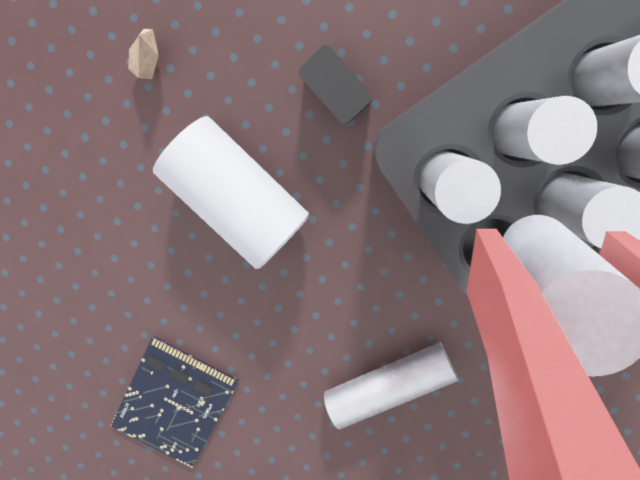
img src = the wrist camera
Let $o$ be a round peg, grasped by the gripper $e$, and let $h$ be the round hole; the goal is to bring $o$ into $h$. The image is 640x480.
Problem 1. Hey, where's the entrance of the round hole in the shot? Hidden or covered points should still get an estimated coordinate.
[494, 249]
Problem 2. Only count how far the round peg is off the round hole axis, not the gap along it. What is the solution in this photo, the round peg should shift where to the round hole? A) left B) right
A
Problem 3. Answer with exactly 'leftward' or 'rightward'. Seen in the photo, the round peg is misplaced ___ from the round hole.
rightward
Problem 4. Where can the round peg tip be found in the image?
[536, 247]
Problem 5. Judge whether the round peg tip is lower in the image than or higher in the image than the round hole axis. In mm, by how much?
higher, 10 mm
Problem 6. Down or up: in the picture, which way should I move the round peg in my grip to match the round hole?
down
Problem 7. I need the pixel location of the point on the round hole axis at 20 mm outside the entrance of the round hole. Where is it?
[509, 263]
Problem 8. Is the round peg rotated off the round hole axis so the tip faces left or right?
right
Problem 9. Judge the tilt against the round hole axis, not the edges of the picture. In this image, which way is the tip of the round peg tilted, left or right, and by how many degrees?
Right, 10 degrees
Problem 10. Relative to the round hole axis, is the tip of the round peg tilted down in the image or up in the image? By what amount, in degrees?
down, 1°
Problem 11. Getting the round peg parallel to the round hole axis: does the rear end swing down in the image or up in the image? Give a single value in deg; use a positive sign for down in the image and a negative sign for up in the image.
1
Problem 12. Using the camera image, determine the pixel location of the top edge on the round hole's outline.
[497, 219]
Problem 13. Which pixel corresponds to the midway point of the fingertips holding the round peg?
[543, 262]
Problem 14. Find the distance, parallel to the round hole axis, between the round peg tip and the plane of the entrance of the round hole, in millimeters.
40 mm
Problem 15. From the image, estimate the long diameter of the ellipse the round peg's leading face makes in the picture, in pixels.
71 px
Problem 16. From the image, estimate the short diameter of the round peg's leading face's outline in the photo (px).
64 px
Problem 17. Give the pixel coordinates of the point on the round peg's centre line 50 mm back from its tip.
[573, 300]
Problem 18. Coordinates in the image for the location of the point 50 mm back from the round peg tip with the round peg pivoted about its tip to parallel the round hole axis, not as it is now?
[621, 307]
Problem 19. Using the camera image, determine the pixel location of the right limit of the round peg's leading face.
[572, 249]
